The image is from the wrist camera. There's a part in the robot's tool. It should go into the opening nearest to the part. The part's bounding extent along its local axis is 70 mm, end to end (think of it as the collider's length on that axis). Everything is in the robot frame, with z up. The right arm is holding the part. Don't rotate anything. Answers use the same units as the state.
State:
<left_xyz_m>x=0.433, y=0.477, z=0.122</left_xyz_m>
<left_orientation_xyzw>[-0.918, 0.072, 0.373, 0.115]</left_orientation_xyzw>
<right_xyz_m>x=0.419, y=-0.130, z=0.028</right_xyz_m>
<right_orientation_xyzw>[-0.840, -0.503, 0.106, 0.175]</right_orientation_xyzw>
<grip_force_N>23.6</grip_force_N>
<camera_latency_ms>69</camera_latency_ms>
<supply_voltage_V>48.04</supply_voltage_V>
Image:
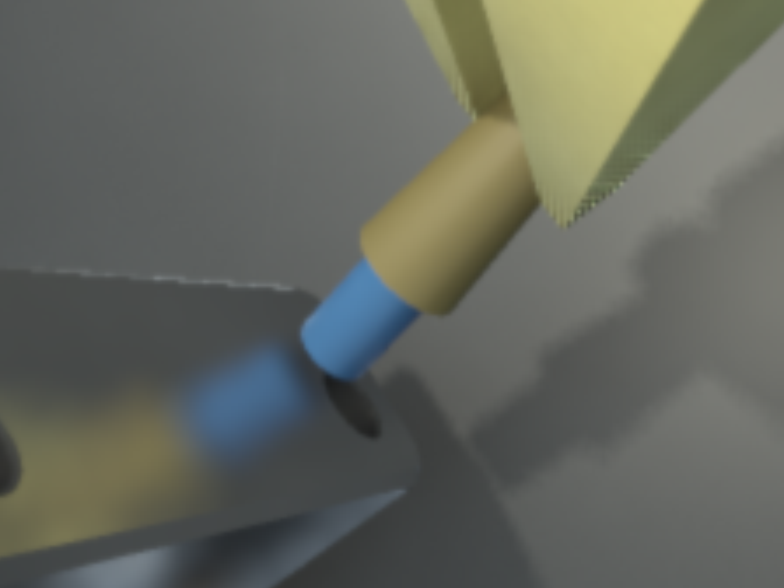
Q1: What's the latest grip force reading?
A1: 23.6 N
